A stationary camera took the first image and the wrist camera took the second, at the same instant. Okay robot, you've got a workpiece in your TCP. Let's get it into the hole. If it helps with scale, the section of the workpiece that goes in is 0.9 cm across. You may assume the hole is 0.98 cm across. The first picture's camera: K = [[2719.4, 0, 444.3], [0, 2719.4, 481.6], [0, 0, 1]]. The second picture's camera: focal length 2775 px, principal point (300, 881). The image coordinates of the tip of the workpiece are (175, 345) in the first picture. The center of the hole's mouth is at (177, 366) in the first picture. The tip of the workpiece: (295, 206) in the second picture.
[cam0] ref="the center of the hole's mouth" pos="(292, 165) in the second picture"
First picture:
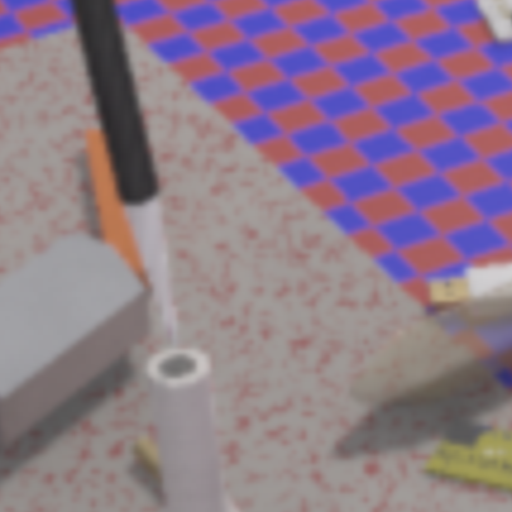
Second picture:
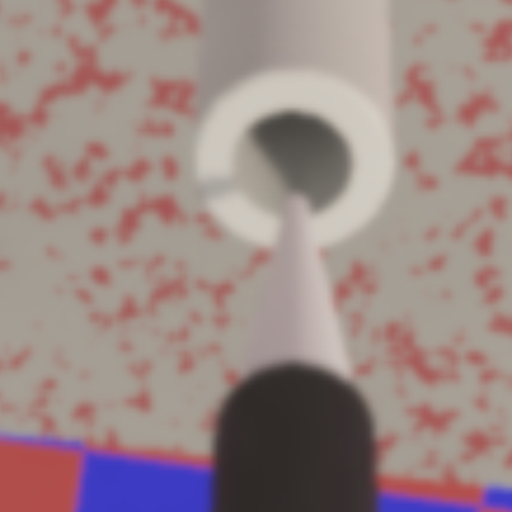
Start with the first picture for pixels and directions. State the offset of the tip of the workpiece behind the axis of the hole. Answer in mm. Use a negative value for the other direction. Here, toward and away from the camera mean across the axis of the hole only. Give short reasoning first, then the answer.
The first picture: tip at (175, 345), hole at (177, 366)
The second picture: tip at (295, 206), hole at (292, 165)
Let g be the gap along the axis, d the offset away from the first picture's camera, and s the offset to the right in the first picture
s ≈ 0.1 mm
In the first picture it looks 5.3 mm out along the axis: 0.81 g + 0.59 d = 5.3
In the second picture it looks 3.0 mm out along the axis: 0.52 g - 0.76 d + 0.4 s = 3.0
Solving: g = 6.3 mm, d = 0.4 mm
Final answer: 0.4
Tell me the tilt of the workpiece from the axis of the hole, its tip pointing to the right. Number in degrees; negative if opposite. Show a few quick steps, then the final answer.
Tip at (175, 345)
50 mm back along its center line: (131, 164)
If it were straight, that would be at (152, 177)
The difference has a component of 18.8 px to the left
At about 4.14 px/mm, that's 18.8 / 4.14 = 4.5 mm
Its tail end leans asin(4.5 / 50) = 5° that way, so its tip points to the right
Final answer: 5
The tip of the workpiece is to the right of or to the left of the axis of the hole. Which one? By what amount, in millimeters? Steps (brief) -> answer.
Tip at (175, 345), hole at (177, 366)
Gap along the axis ≈ 6.3 mm
Pushed straight in, it lands at (178, 365)
Its miss has a component of 0.6 px to the right
Scale that way ≈ 3.95 px/mm
Offset = 0.6 / 3.95 = 0.2 mm
Final answer: Right, 0.2 mm
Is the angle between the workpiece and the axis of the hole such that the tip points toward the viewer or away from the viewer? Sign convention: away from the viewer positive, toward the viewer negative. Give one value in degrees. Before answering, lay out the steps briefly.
Tip at (175, 345)
50 mm back along its center line: (131, 164)
If it were straight, that would be at (152, 177)
The difference has a component of 19.3 px away from the viewer
At about 2.19 px/mm, that's 19.3 / 2.19 = 8.8 mm
Its tail end leans asin(8.8 / 50) = 10° that way, so its tip points toward the viewer
Final answer: -10
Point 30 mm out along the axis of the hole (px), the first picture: (164, 268)
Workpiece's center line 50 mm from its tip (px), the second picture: (294, 492)
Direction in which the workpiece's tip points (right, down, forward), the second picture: [0.00, -0.56, 0.83]
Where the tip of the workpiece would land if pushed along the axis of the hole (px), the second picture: (296, 162)
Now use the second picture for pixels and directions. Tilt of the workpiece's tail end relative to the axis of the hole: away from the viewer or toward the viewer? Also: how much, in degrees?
Toward, 11°
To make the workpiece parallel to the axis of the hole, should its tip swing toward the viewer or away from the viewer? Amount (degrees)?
Toward, 11°
